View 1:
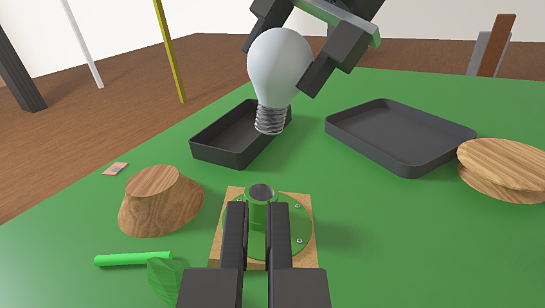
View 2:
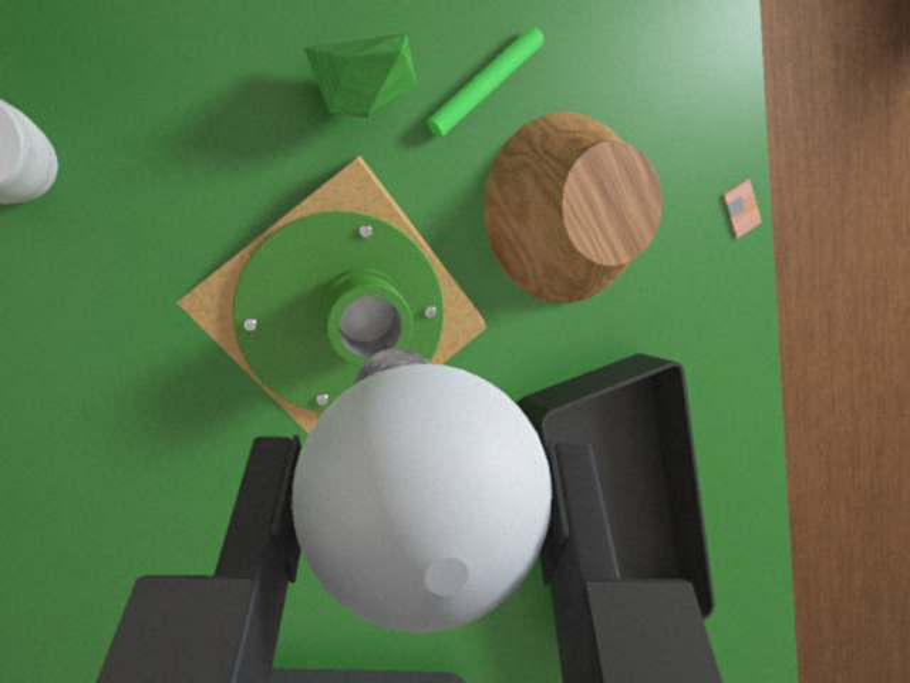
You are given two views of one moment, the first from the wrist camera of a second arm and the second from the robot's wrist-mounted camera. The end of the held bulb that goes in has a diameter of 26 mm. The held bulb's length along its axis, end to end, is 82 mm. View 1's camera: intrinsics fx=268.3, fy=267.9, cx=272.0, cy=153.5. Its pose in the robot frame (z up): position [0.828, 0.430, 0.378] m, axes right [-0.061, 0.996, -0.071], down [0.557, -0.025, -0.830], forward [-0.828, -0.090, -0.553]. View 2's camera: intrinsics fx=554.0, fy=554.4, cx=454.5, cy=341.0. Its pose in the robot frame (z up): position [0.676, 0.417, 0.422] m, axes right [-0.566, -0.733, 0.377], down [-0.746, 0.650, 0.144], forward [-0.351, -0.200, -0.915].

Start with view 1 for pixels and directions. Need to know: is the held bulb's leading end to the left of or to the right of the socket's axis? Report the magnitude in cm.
0.00 cm
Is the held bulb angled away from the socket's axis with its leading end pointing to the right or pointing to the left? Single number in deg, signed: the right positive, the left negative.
-3
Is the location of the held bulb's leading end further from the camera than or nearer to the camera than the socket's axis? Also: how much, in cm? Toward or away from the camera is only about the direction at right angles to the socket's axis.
nearer, 0.04 cm
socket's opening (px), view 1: (261, 192)
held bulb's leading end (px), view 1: (268, 128)
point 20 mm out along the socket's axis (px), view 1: (263, 177)
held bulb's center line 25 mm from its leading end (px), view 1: (273, 102)
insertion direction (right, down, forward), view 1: [-0.11, 0.82, 0.56]
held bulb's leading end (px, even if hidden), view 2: (395, 386)
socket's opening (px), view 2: (370, 327)
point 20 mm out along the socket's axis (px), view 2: (375, 339)
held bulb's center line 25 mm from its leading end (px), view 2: (405, 422)
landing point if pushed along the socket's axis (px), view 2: (370, 326)
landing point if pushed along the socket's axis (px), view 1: (261, 192)
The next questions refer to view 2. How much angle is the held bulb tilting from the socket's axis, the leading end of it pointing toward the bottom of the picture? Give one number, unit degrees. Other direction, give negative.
-2
